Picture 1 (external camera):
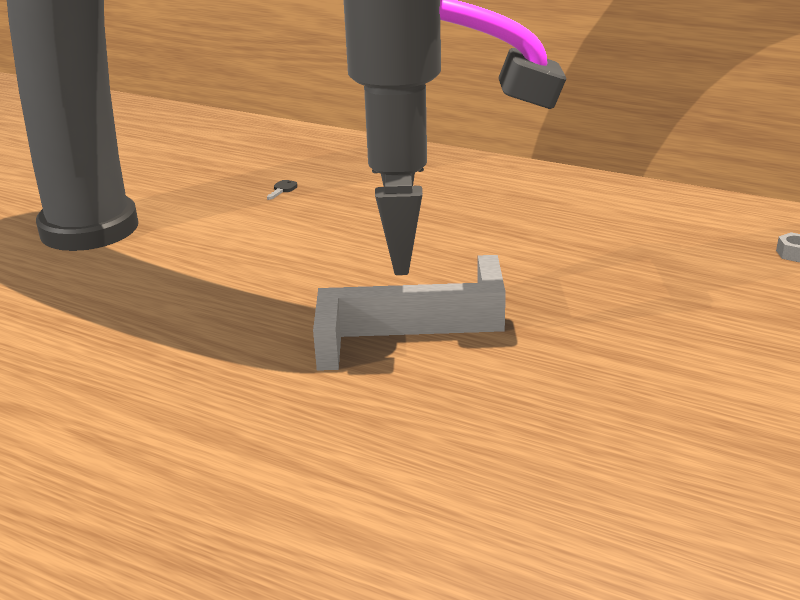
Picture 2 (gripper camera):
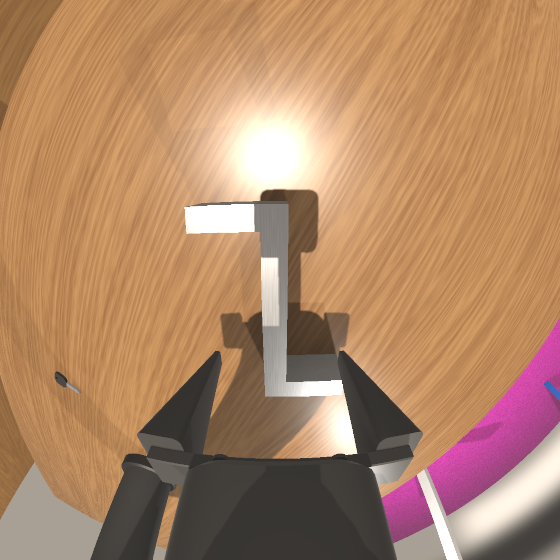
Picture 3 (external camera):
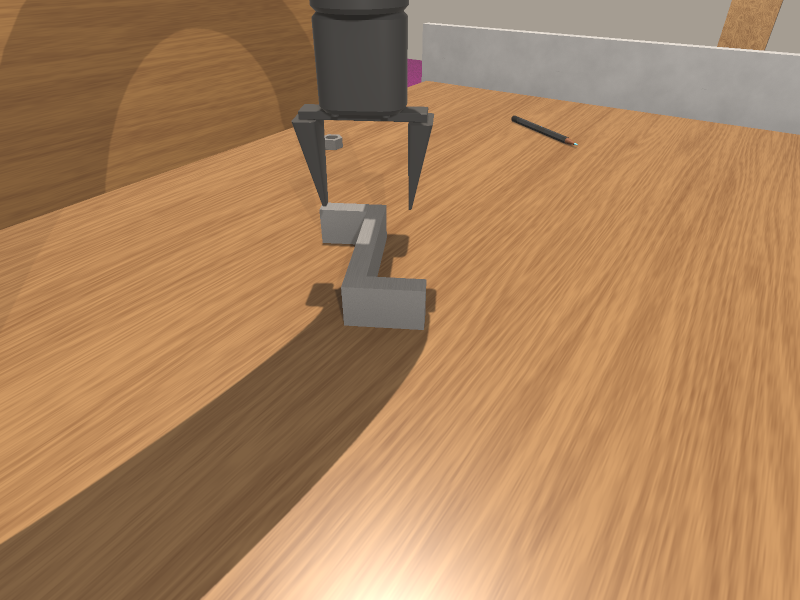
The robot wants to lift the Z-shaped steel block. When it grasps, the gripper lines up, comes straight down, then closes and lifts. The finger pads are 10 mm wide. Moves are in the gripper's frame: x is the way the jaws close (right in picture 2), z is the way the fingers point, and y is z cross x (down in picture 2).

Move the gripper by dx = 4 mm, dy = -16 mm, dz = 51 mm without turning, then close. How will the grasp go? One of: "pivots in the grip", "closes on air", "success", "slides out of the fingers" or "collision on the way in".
success

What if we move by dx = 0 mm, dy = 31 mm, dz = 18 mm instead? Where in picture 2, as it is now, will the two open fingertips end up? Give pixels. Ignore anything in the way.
(231, 378) and (327, 378)

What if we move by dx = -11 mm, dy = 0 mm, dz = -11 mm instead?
(196, 369) and (321, 371)
